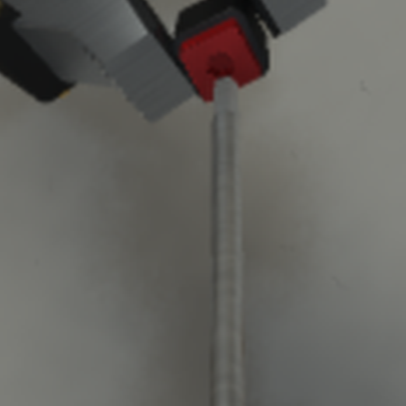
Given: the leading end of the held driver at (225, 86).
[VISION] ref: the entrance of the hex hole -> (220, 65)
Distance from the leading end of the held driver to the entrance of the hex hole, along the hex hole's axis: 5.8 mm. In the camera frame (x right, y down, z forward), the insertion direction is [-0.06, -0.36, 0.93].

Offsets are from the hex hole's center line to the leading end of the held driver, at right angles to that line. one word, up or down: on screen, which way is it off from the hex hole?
down
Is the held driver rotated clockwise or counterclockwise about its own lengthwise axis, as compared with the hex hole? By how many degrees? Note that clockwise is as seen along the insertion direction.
Unclear from this view: somewhere between 18° clockwise and 15° counterclockwise. I'd look again from closer, or from another side.
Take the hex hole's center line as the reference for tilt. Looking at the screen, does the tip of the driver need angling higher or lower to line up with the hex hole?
Lower
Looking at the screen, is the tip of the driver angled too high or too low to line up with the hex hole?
Too high
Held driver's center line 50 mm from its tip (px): (226, 299)
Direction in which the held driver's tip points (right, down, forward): [-0.06, -0.59, 0.81]
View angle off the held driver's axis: 30°
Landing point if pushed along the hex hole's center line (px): (226, 76)
